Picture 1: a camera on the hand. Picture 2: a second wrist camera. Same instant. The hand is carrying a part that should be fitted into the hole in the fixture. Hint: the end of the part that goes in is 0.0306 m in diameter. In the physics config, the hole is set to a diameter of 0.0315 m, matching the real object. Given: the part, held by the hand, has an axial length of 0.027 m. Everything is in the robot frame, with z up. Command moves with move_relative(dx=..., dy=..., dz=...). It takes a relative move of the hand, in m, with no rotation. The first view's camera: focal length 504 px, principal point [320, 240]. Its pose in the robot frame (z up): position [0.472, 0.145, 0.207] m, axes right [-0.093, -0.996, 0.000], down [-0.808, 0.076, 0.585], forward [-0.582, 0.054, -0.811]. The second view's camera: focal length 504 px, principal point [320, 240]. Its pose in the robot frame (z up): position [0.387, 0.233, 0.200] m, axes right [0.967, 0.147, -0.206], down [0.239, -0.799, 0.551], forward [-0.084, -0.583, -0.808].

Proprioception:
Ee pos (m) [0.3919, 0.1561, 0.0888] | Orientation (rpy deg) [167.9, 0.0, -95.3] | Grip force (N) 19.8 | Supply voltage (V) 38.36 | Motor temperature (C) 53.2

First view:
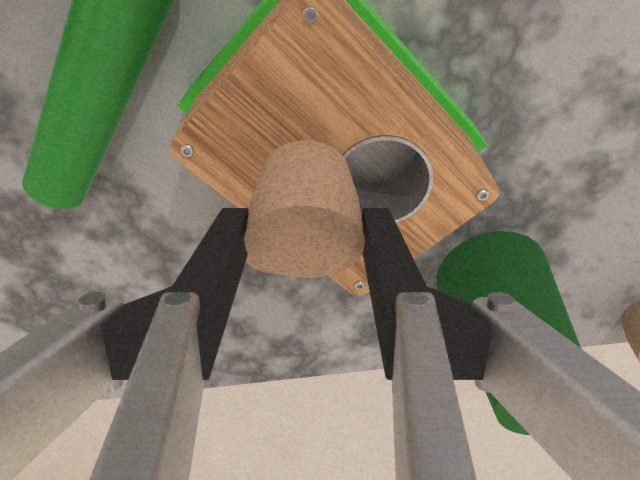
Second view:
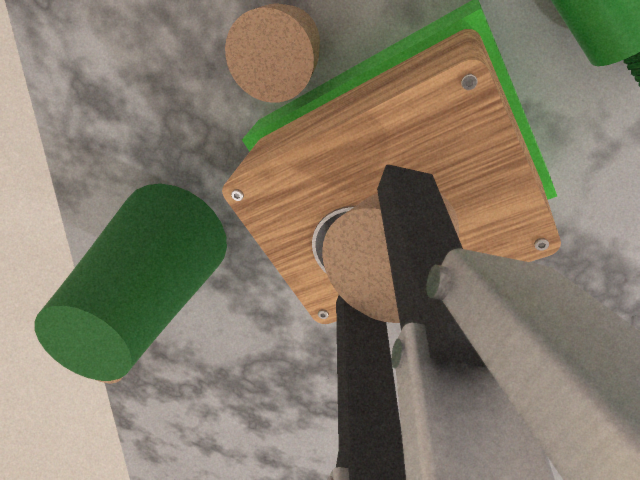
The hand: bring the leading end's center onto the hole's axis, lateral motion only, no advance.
move_relative(dx=-0.0139, dy=-0.0238, dz=0.0000)
